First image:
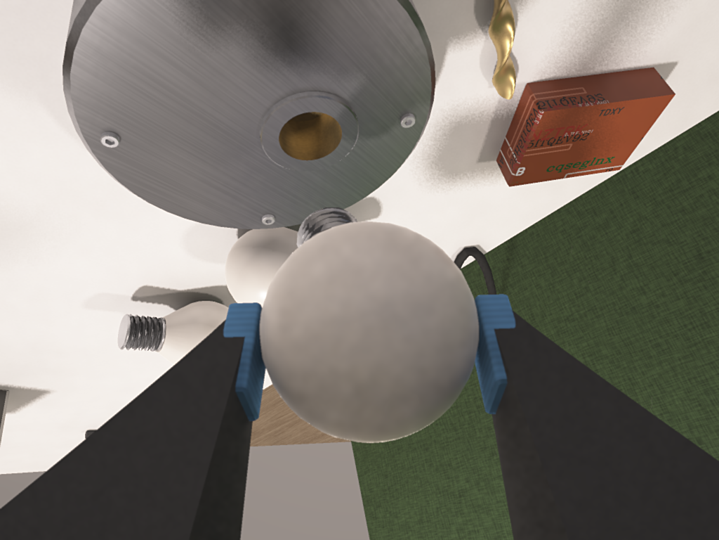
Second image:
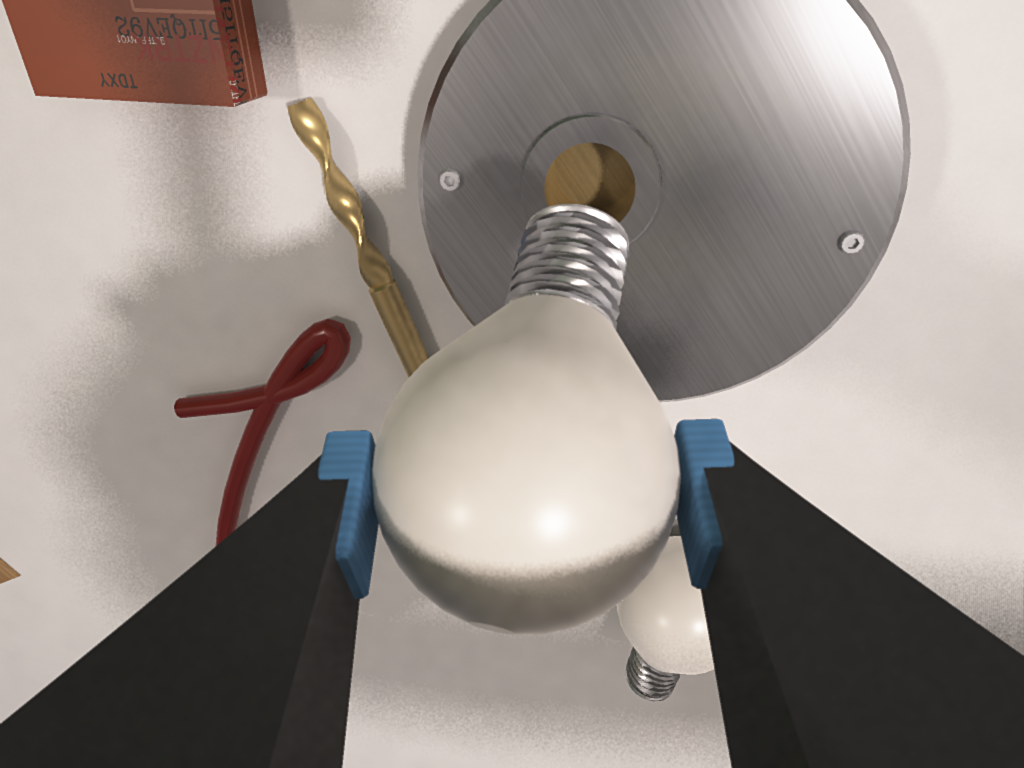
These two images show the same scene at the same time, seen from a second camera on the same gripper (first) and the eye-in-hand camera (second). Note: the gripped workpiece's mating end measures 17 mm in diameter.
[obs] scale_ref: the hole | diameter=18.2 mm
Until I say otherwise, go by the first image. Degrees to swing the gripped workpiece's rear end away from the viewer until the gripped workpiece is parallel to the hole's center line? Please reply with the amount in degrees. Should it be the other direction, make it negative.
+29

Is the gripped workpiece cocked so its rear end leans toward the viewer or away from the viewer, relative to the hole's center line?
toward

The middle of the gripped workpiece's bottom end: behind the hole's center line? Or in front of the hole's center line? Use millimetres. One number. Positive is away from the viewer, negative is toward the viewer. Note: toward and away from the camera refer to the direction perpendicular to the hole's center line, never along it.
+2.0

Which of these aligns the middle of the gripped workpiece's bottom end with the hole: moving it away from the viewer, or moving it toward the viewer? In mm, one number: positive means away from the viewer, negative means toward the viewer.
-2.0

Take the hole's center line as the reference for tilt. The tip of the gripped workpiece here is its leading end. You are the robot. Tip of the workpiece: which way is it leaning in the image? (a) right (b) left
b

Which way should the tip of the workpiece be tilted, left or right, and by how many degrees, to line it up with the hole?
Right, 5 degrees
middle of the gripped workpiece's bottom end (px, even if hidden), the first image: [329, 236]
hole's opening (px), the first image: [310, 137]
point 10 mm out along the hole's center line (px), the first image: [316, 163]
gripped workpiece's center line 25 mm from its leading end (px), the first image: [351, 287]
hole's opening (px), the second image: [589, 189]
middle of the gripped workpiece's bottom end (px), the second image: [576, 239]
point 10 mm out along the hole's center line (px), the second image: [585, 205]
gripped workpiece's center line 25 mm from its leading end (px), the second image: [546, 377]
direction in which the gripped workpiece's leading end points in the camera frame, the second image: [0.21, -0.87, 0.44]
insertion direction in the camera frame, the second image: [0.18, -0.53, 0.83]
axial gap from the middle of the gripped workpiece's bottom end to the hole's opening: 33.3 mm
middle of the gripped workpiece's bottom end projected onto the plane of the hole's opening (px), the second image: [593, 179]
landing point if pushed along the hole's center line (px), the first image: [309, 143]

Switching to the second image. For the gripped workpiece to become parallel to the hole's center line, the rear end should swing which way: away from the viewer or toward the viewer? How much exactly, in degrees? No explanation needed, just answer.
toward, 29°
